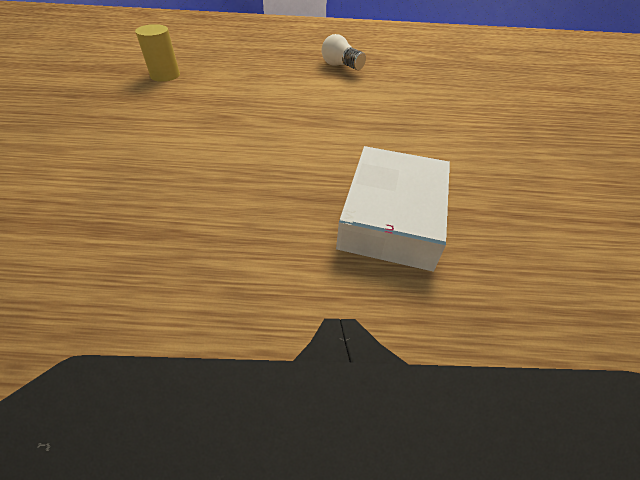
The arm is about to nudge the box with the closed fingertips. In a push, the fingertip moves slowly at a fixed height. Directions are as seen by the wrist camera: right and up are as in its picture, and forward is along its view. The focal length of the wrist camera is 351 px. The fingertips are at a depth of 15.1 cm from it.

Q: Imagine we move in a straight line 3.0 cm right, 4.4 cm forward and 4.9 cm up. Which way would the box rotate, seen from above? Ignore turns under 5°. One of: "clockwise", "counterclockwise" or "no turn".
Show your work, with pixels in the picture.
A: The push goes from [339, 324] to [388, 216].
In the picture, it goes mostly up.
The center of mass is at [395, 203]. Projected to the push's height, it's at [398, 194].
The push's line passes through the center of mass.
Pushing up, through the center of mass, slides it with almost no turn.
Answer: no turn

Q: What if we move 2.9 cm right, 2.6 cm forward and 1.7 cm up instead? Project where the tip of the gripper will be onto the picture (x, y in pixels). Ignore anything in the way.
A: [394, 278]

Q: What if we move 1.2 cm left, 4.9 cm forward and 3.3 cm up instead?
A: [313, 245]
